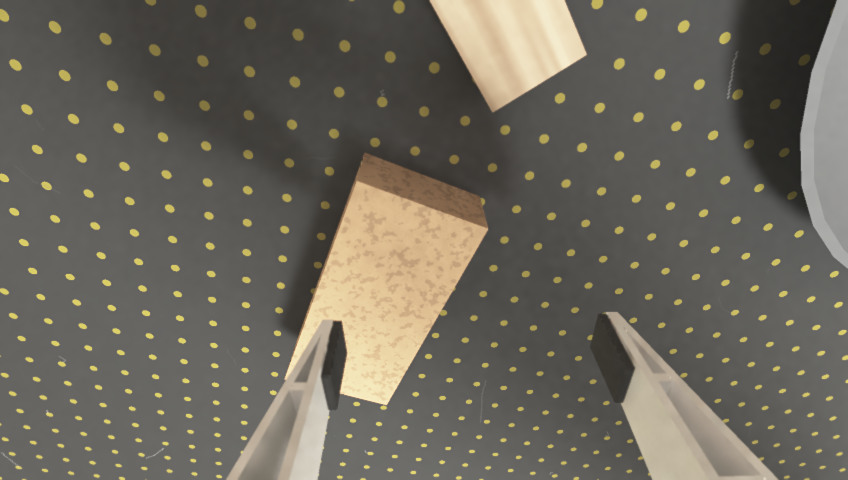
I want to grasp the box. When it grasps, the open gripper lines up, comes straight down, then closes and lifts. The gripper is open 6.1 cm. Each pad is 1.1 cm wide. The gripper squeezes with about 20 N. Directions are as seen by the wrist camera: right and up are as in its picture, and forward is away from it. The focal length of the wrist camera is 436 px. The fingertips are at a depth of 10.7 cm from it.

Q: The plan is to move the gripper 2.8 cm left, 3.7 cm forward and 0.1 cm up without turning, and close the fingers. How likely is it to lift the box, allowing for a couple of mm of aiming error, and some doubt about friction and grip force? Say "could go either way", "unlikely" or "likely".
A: could go either way

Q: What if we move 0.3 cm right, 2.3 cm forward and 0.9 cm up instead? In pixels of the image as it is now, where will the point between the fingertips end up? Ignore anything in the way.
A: (471, 286)

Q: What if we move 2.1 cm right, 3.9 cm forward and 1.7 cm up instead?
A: (520, 256)

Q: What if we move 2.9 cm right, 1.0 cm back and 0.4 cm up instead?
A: (604, 324)

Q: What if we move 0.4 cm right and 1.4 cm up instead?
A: (484, 276)
